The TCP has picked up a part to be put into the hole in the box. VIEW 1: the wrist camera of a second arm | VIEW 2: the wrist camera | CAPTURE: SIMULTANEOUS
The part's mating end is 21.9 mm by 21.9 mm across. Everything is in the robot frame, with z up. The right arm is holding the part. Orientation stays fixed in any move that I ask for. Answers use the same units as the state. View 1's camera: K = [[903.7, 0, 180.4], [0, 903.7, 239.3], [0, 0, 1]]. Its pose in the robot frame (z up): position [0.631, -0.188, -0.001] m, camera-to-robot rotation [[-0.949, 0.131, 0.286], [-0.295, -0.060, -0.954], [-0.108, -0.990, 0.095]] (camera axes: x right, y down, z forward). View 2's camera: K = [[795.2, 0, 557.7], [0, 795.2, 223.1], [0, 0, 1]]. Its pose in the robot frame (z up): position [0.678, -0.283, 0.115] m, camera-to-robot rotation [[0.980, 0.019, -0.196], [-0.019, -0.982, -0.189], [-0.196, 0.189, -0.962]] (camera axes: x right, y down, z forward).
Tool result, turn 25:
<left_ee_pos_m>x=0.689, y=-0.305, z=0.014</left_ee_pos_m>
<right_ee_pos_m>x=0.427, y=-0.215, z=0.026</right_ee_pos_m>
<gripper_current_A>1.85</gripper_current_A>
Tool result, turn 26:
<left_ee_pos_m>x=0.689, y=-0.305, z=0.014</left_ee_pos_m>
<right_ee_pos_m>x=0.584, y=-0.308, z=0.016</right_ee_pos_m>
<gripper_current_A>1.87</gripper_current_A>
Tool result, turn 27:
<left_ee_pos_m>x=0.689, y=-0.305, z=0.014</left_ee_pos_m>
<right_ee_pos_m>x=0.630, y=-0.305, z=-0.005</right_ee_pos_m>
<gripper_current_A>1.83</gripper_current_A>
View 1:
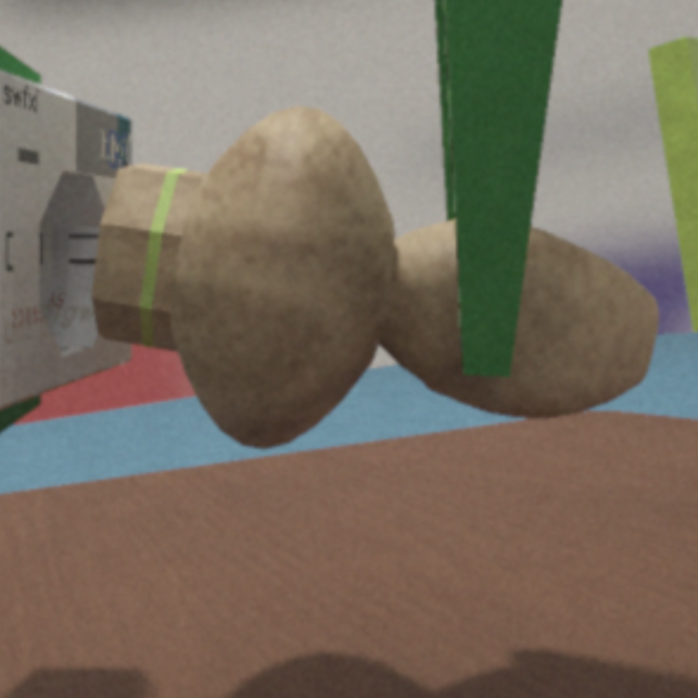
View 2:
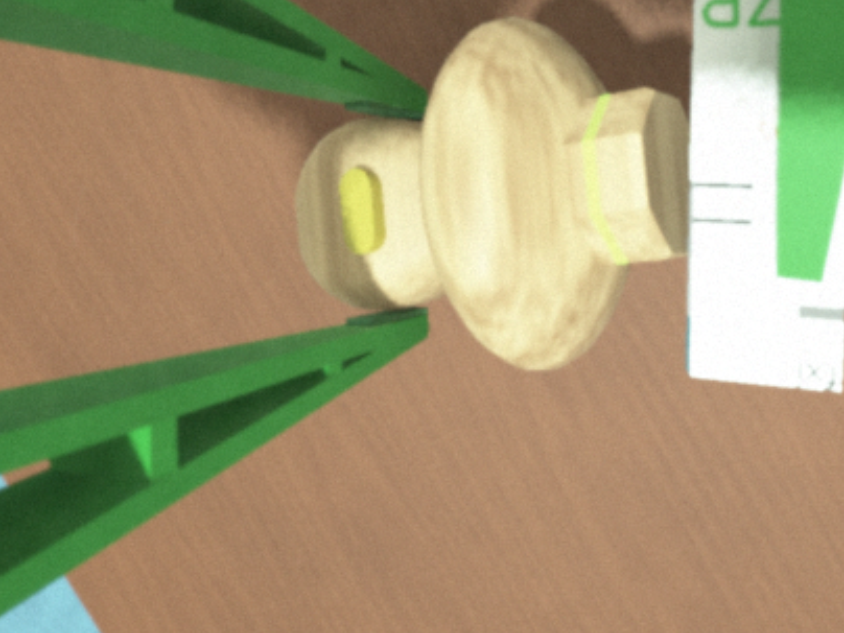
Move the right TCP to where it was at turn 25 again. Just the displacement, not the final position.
x=-0.203, y=0.090, z=0.031
